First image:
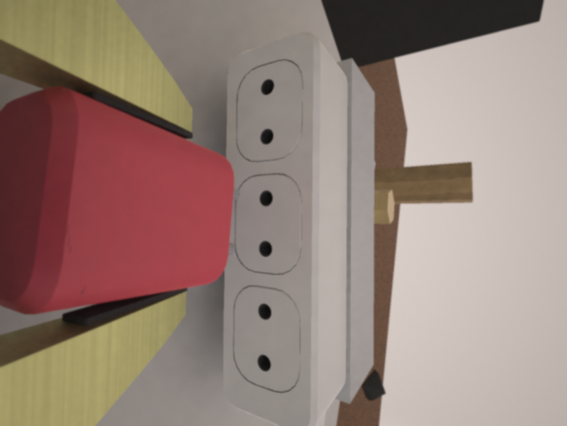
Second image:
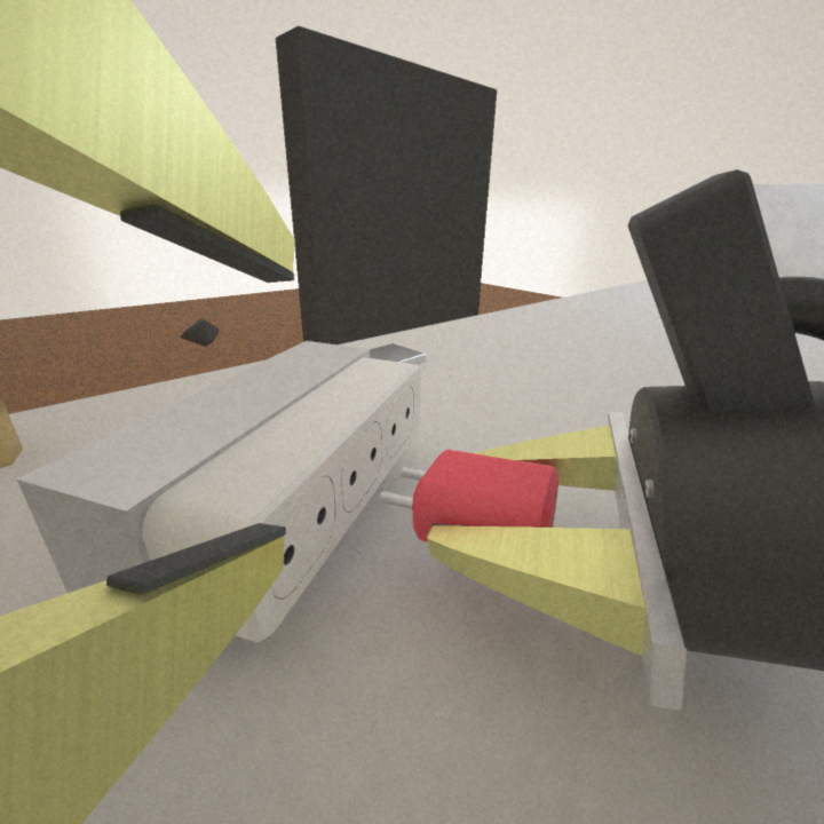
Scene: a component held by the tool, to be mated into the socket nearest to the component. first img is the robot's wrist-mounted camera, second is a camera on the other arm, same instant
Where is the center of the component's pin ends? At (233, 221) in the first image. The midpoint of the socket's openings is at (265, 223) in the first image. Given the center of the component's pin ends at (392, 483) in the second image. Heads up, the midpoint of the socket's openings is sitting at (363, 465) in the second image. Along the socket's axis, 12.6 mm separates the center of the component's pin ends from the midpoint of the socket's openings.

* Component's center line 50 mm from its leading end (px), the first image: (85, 203)
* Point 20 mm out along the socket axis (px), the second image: (410, 475)
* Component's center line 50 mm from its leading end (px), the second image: (517, 509)
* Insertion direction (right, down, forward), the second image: [-0.95, -0.16, 0.27]
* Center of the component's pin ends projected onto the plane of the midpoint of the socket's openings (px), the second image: (363, 477)
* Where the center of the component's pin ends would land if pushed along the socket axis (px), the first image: (254, 221)

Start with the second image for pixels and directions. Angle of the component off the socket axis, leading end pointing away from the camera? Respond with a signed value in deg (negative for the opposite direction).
6

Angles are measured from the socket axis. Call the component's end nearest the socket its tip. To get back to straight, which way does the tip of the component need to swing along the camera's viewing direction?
Toward the camera

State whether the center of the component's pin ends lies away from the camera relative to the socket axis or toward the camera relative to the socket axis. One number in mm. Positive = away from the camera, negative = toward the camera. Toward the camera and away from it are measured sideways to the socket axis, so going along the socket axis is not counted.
2.6

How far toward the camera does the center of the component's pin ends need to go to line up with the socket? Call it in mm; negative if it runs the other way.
2.6

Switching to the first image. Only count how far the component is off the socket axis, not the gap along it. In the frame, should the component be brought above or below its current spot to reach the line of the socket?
Below

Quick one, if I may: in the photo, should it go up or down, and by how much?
Down, 0.8 mm
